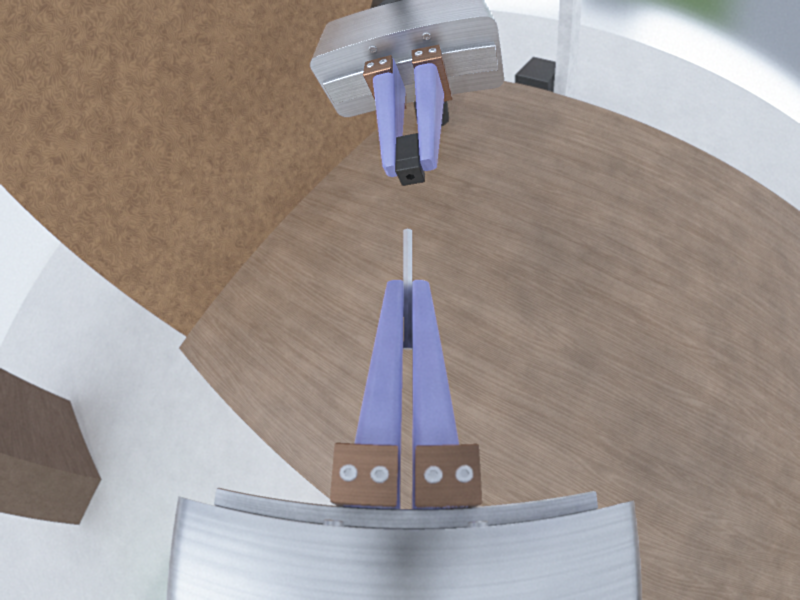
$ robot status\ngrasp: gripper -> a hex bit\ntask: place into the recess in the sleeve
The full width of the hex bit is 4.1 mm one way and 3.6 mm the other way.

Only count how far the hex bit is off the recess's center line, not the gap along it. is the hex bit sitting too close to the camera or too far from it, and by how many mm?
too far from the camera, 5.8 mm
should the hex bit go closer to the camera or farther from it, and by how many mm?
closer to the camera, 5.8 mm
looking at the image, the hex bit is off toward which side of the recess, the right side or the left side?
the left side
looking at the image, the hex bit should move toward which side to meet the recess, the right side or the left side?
the right side
